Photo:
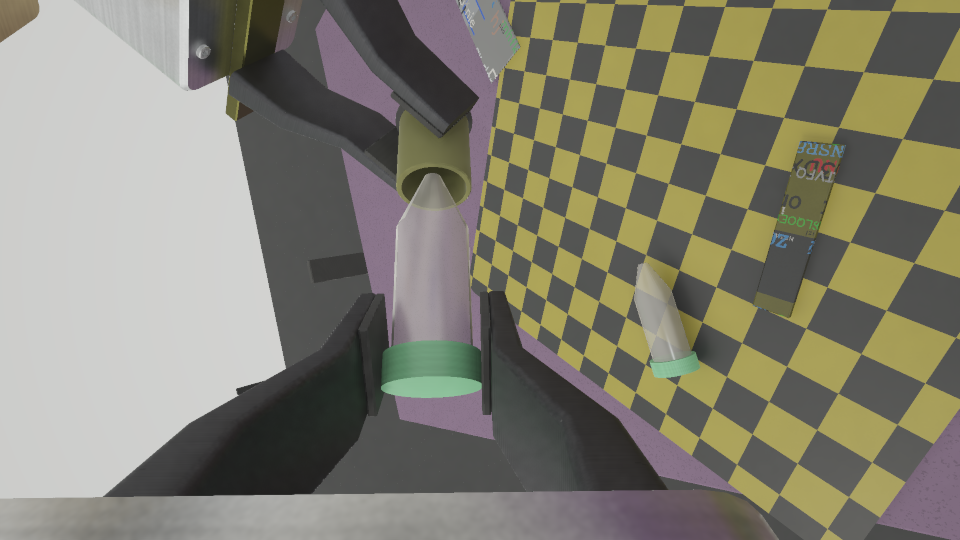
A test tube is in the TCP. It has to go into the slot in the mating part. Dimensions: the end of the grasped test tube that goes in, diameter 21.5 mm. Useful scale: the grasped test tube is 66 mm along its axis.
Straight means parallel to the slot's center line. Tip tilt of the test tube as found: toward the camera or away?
As found, the tip is tilted 4° toward the camera.
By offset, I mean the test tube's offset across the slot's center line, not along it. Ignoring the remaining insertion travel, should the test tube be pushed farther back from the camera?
Yes.
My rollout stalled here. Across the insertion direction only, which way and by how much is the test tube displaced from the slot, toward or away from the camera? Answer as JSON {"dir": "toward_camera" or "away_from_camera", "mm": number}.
{"dir": "toward_camera", "mm": 12.1}
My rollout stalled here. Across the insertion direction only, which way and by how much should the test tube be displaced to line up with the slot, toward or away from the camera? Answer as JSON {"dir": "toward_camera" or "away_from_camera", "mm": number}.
{"dir": "away_from_camera", "mm": 12.1}
